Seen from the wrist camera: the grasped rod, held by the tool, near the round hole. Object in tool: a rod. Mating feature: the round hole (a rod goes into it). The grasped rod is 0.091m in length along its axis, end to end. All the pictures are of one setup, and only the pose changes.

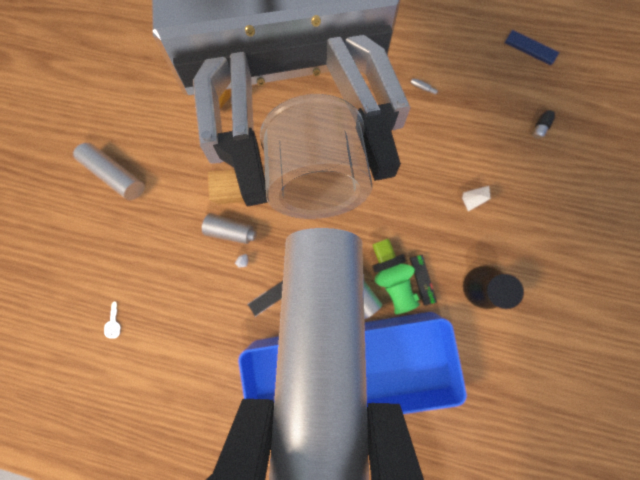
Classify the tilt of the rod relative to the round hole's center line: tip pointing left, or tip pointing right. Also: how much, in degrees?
Right, 7°
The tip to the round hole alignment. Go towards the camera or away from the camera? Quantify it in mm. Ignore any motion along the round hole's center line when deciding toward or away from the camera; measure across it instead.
Away, 2.8 mm
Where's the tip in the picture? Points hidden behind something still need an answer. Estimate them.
(323, 243)

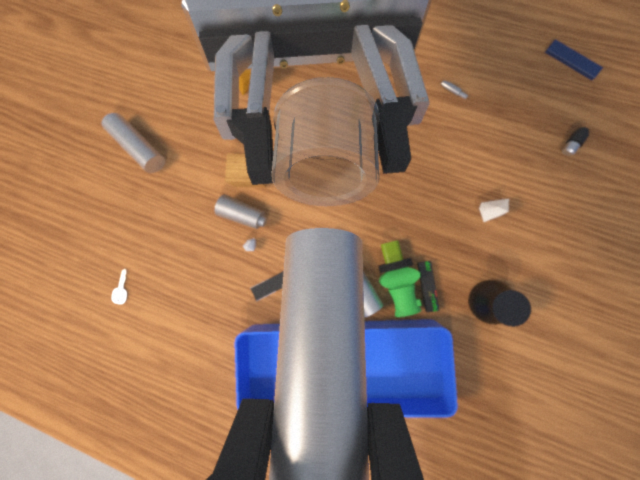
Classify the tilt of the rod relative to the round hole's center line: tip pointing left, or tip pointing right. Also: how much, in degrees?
0°
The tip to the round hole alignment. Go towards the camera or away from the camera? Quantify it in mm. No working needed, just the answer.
0.0 mm
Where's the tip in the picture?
(323, 243)

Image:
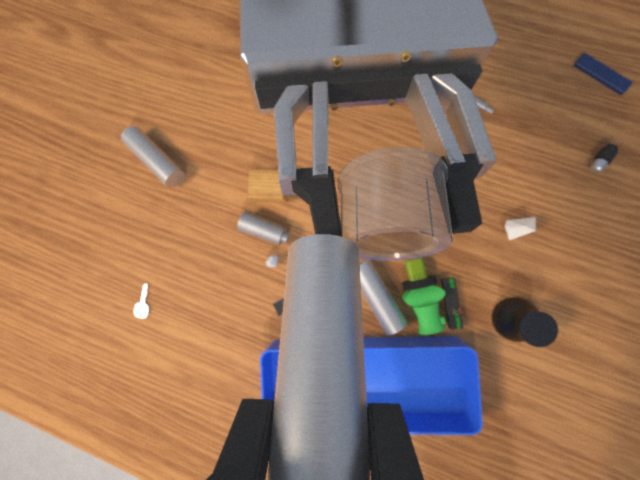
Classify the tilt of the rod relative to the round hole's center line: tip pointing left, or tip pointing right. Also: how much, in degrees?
Left, 1°
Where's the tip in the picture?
(323, 252)

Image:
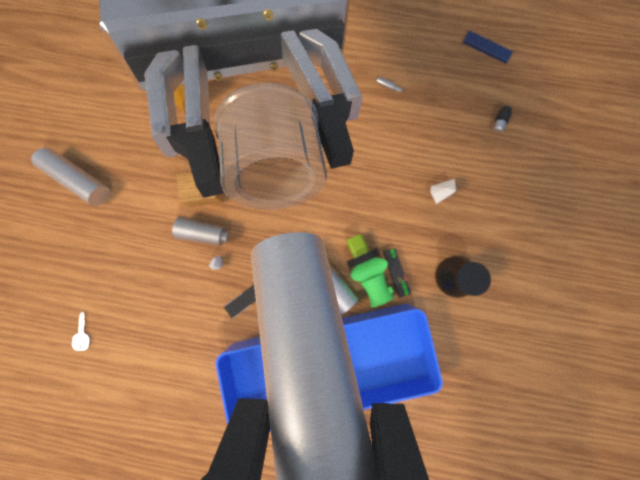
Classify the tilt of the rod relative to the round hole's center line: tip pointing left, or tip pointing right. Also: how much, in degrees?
Left, 2°
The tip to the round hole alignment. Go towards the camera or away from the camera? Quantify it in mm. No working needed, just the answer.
Towards, 3.3 mm
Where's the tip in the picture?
(288, 250)

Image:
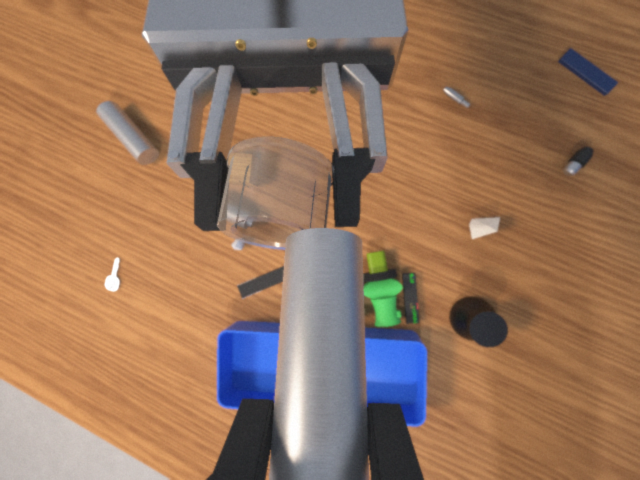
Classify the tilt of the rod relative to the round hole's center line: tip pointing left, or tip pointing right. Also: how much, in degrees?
Left, 4°
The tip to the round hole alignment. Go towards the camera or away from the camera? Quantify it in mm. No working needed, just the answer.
Away, 11.5 mm
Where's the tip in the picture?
(323, 243)

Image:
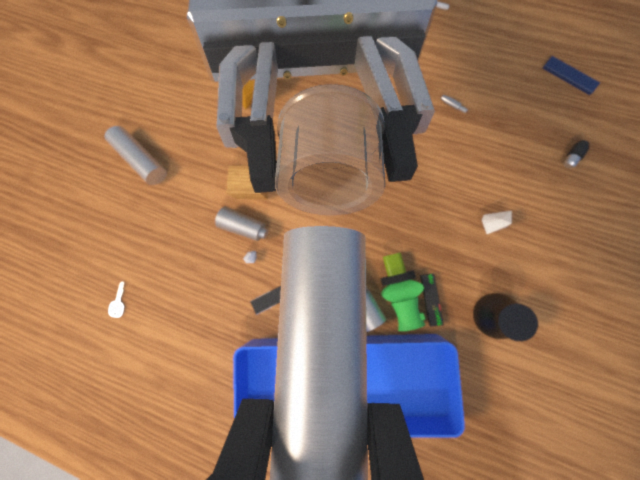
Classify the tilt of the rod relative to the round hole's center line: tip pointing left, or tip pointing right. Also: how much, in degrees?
0°
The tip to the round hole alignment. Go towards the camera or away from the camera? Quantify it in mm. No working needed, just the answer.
Away, 4.7 mm
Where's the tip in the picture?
(324, 237)

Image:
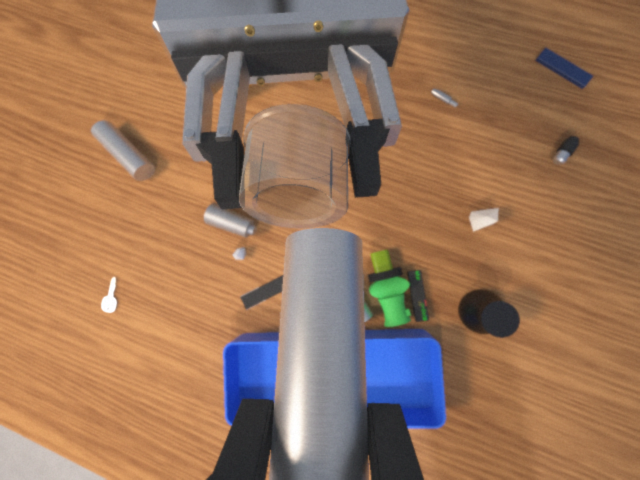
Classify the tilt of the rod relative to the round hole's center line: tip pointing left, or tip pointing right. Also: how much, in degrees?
0°
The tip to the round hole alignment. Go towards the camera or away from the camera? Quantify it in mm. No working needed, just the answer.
Away, 3.2 mm
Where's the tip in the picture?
(323, 243)

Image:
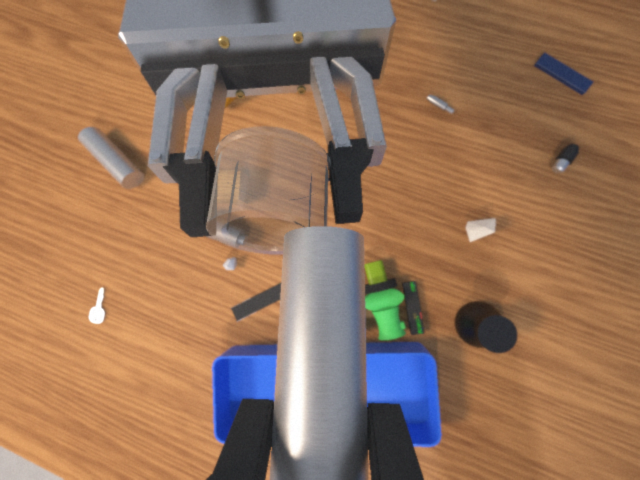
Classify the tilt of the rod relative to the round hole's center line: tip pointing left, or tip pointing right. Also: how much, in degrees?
Left, 1°
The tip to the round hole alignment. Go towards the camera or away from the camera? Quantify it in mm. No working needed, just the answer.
Away, 4.9 mm
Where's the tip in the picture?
(323, 239)
